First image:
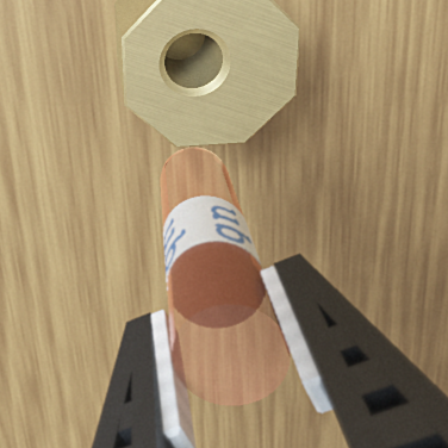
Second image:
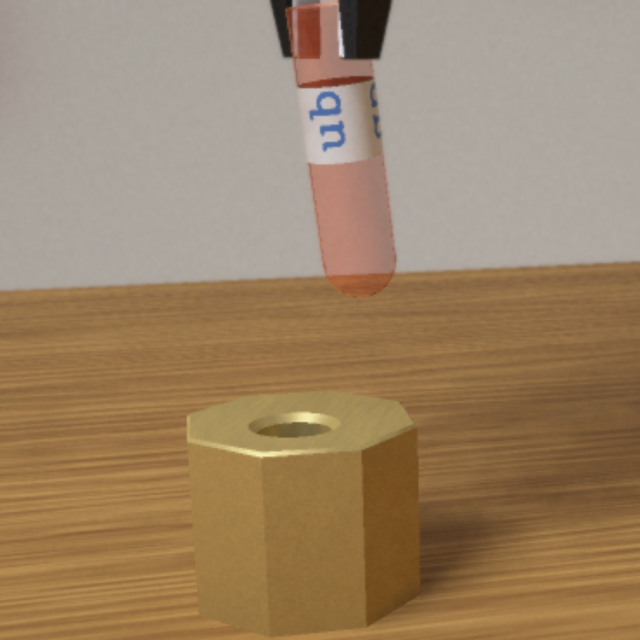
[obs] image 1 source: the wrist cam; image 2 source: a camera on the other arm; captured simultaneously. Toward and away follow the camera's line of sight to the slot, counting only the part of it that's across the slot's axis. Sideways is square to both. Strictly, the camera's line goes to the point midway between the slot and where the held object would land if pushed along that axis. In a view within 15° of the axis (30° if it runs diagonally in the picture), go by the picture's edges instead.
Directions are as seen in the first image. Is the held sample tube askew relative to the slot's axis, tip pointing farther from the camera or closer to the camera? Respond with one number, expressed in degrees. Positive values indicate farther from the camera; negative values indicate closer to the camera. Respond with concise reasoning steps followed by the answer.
If it were straight, the held sample tube would be seen about 33° from end-on
It's seen about 25° from end-on
Its back end leans 33 - 25 = 8° closer to the camera, so its tip points farther from the camera
Answer: 8

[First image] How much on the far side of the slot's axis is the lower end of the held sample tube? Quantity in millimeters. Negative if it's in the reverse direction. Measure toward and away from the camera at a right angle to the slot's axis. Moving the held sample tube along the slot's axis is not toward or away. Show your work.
The first image: tip at (191, 167), slot at (194, 63)
The second image: tip at (364, 295), slot at (294, 424)
Let g be the gap along the axis, d the offset away from the first image's camera, and s the offset to the right in the first image
s ≈ -10.7 mm
In the first image it looks 20.0 mm out along the axis: 0.39 g + 0.92 d + 0.09 s = 20.0
In the second image it looks 25.1 mm out along the axis: 0.96 g + 0.12 d + 0.24 s = 25.1
Solving: g = 27.4 mm, d = 11.2 mm
Answer: 11.2

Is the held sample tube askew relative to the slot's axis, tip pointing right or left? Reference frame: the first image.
Right

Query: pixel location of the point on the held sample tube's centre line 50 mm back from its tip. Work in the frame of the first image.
(224, 327)

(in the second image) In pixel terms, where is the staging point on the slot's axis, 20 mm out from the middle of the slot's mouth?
(290, 329)

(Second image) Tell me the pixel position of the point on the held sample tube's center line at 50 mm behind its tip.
(329, 32)

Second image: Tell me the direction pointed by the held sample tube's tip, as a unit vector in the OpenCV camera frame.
[0.10, 0.92, 0.37]

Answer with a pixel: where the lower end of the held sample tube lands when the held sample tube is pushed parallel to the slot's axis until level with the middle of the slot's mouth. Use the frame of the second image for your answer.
(367, 427)

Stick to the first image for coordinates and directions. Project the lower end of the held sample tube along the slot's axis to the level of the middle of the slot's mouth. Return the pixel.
(173, 114)

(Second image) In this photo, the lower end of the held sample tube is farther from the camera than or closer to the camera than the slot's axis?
Closer
